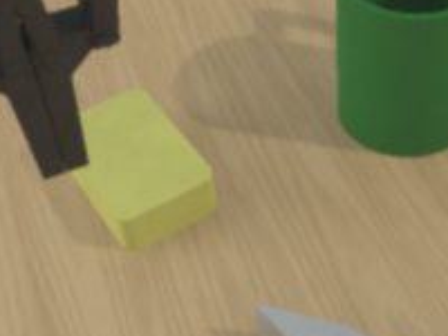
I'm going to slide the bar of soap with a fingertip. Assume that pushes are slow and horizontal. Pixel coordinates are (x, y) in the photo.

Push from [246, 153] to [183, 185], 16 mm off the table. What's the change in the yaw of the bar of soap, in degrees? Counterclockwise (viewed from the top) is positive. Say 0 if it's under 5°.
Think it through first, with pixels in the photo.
In the photo, it goes mostly left.
The center of mass is at [134, 165]. Projected to the push's height, it's at [133, 159].
The push's line passes below the center of mass.
Pushing left, below the center of mass, turns it clockwise.
Answer: -20
